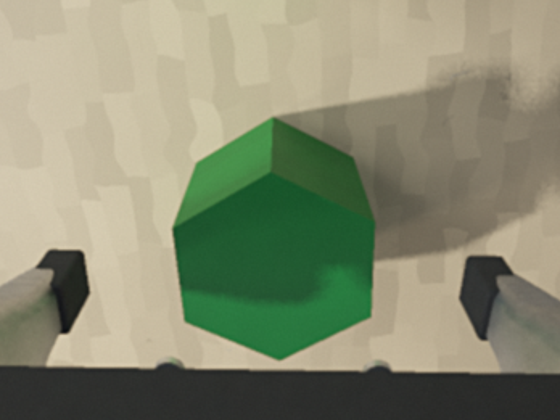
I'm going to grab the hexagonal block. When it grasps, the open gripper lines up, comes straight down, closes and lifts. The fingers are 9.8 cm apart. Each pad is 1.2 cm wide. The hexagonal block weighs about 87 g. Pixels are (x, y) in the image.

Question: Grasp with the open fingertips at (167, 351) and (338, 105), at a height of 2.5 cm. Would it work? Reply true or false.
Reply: true
